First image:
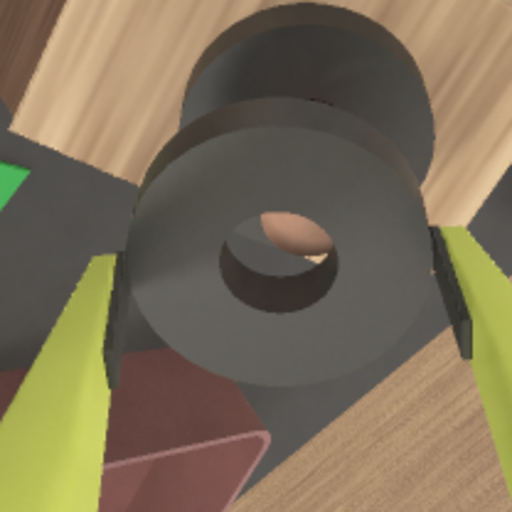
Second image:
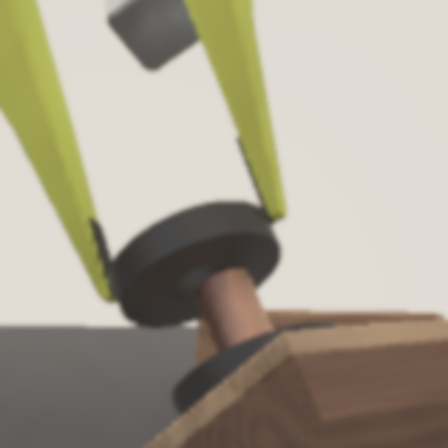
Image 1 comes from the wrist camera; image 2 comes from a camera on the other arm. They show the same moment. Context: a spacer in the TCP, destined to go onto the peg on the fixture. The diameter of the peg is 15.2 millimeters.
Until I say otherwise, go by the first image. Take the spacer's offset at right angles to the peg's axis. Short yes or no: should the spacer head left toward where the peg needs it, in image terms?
No

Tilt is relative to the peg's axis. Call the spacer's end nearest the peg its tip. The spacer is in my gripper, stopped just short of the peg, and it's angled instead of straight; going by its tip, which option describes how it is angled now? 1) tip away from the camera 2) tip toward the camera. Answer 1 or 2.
1

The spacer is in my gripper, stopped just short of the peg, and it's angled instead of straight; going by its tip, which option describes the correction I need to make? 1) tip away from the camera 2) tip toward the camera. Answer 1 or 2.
2

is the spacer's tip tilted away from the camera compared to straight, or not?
yes
